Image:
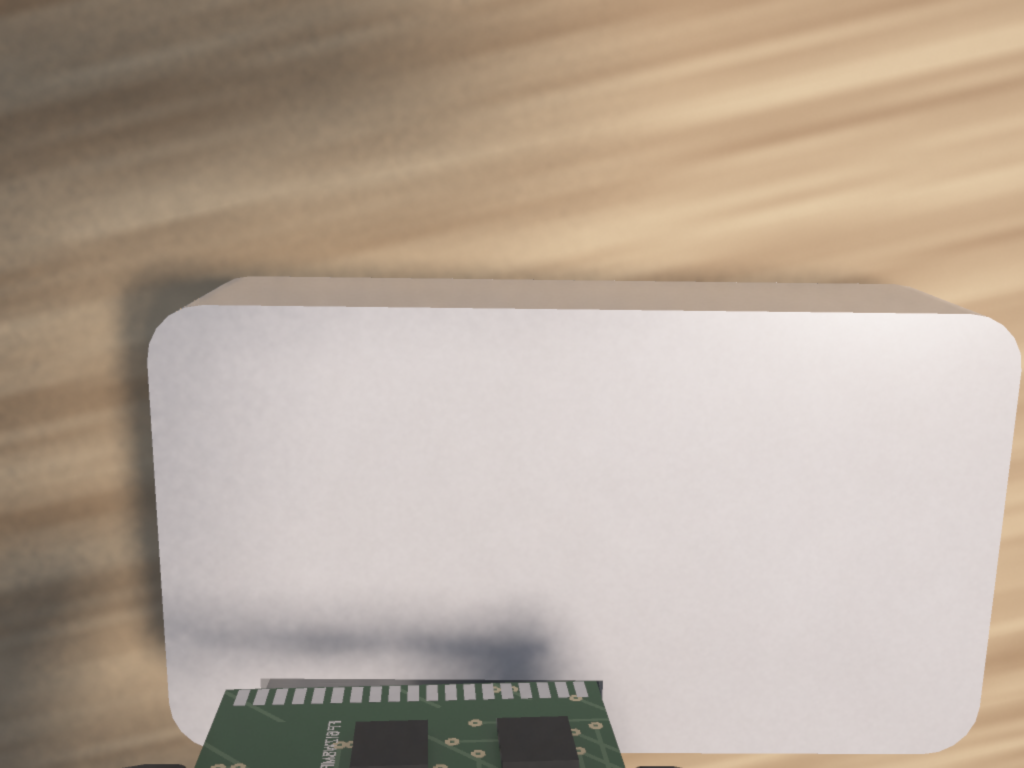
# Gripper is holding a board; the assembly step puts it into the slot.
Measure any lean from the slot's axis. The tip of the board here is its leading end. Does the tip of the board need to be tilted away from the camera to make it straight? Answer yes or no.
no

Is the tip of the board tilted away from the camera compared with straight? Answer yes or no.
yes

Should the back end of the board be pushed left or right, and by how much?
Left, 3°

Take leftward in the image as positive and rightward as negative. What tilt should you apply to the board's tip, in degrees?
-3°

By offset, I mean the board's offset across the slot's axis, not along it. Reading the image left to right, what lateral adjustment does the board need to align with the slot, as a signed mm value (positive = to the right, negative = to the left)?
+2.1 mm

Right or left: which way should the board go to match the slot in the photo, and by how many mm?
Right, 2.1 mm

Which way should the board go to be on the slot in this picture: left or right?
right

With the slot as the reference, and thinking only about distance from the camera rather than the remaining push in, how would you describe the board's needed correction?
Further from the camera
